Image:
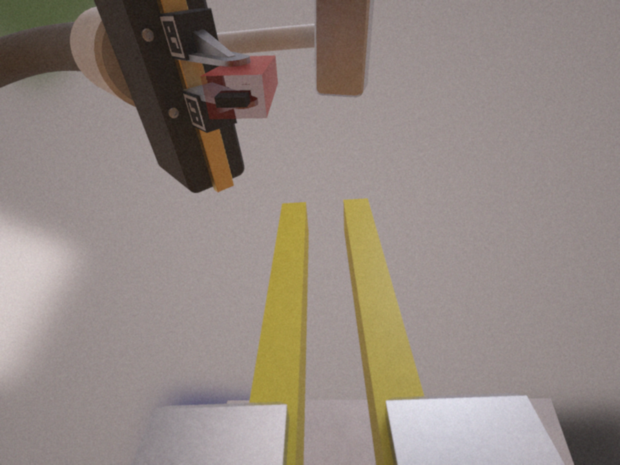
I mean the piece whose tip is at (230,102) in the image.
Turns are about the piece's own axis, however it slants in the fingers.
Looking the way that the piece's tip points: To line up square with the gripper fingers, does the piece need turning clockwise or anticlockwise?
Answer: Clockwise
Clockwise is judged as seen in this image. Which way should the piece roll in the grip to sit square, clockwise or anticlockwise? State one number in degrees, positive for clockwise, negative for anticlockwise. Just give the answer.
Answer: -3
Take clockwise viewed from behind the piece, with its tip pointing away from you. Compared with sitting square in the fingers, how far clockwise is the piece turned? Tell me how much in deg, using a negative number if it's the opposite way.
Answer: -3
